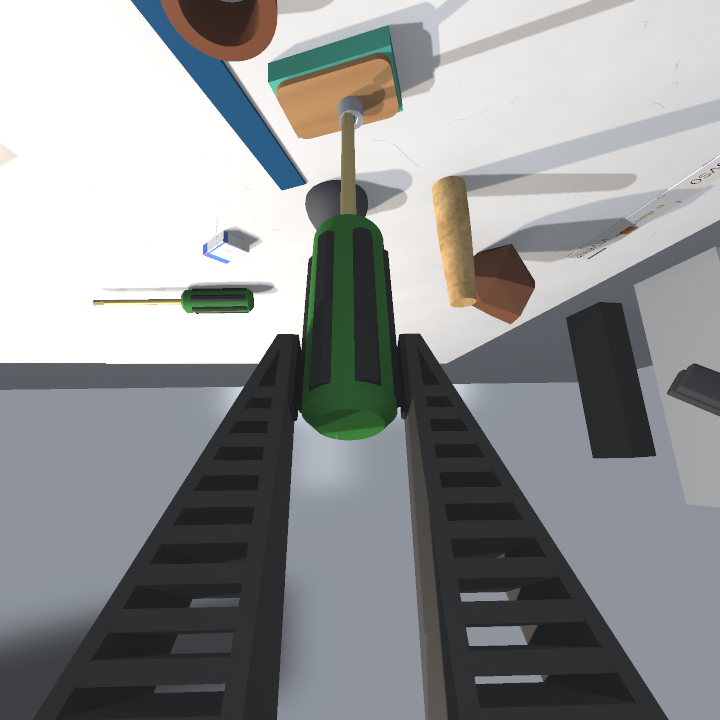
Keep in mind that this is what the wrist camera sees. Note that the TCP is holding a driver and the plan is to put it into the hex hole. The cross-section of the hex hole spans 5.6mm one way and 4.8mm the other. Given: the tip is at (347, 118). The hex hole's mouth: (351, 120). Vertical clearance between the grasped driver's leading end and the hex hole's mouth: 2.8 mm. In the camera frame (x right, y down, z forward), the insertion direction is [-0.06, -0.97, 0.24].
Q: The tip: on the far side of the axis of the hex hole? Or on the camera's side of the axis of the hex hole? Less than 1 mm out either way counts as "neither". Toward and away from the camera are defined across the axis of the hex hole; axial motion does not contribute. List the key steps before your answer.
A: Tip at (347, 118), hex hole at (351, 120)
Gap along the axis ≈ 2.8 mm
Pushed straight in, it lands at (347, 112)
Its miss has a component of 7.9 px towards the camera
Scale that way ≈ 1.89 px/mm
Offset = 7.9 / 1.89 = 4.2 mm
=> camera's side
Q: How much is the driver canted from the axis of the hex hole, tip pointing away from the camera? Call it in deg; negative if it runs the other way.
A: 21
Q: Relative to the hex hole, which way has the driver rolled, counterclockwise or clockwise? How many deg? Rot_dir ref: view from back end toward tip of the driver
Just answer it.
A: 17 degrees clockwise
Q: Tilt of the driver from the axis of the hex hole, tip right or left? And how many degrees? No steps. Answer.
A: 1 degree right
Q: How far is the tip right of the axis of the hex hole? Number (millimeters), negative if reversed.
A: -1.4
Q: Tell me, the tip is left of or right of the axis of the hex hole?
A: left
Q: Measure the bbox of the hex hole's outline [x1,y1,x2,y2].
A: [345, 115, 357, 125]
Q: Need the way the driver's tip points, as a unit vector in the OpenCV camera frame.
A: [-0.02, -0.82, 0.57]
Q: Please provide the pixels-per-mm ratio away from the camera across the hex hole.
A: 1.9
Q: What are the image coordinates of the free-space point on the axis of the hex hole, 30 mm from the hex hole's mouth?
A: (354, 178)
